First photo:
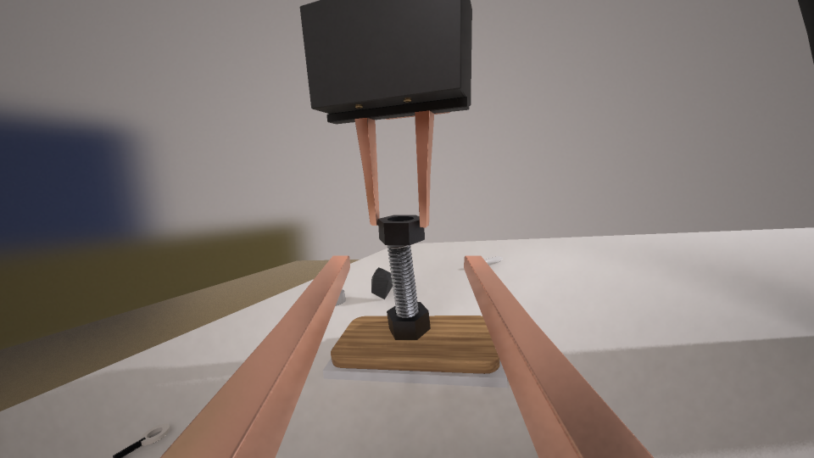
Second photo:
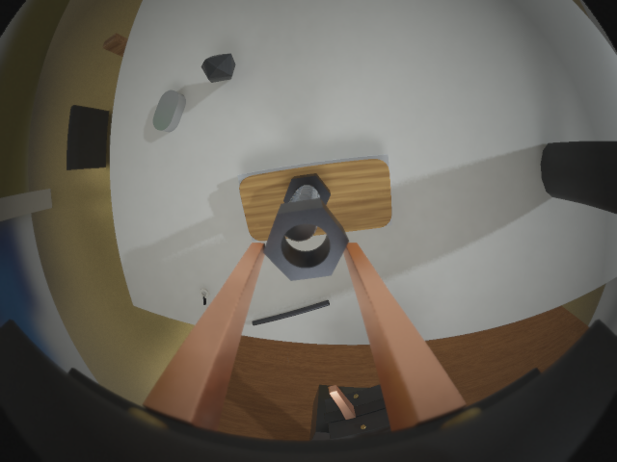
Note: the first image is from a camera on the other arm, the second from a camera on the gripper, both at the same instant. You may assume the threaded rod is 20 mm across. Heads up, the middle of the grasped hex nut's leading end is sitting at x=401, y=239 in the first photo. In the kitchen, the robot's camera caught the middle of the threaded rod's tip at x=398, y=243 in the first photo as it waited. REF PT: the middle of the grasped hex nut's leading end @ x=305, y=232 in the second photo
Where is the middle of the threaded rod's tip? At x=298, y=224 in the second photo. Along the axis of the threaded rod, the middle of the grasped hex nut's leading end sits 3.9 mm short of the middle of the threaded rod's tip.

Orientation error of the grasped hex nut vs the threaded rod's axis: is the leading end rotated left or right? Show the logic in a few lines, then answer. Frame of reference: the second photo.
Leading end at x=305, y=232
10 mm back along its center line: x=305, y=240
If it were straight, that would be at x=303, y=240
The difference has a component of 1.8 px right
At about 2.23 px/mm, that's 1.8 / 2.23 = 0.8 mm
Its rear end leans asin(0.8 / 10) = 5° that way, so its leading end points left
Answer: left
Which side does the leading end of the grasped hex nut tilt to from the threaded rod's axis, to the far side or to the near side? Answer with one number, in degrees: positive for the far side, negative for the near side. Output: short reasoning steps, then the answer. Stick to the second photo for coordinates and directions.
Leading end at x=305, y=232
10 mm back along its center line: x=305, y=240
If it were straight, that would be at x=303, y=240
The difference has a component of 0.4 px to the near side
At about 2.03 px/mm, that's 0.4 / 2.03 = 0.2 mm
Its rear end leans asin(0.2 / 10) = 1° that way, so its leading end points to the far side
Answer: 1
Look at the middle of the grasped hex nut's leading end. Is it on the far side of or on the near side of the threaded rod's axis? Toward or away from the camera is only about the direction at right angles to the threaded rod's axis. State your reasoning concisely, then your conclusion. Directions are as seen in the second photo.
The second photo: leading end at x=305, y=232, threaded rod at x=298, y=224
The first photo: leading end at x=401, y=239, threaded rod at x=398, y=243
Let g be the gap along the axis, d the offset away from the second photo's camera, and s the offset to the right in the second photo
s ≈ 4.5 mm
In the second photo it looks 2.3 mm out along the axis: 0.36 g + 0.93 d - 0.05 s = 2.3
In the first photo it looks 2.8 mm out along the axis: 0.97 g - 0.2 d - 0.15 s = 2.8
Solving: g = 3.8 mm, d = 1.2 mm
Answer: far side
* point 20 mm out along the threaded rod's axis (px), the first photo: x=395, y=219
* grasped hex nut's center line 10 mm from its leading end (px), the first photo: x=401, y=227
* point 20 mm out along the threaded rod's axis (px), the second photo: x=293, y=241
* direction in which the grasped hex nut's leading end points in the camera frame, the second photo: [0.00, -0.32, 0.95]
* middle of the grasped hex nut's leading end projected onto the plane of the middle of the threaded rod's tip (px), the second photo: x=306, y=229
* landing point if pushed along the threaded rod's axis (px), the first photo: x=402, y=244
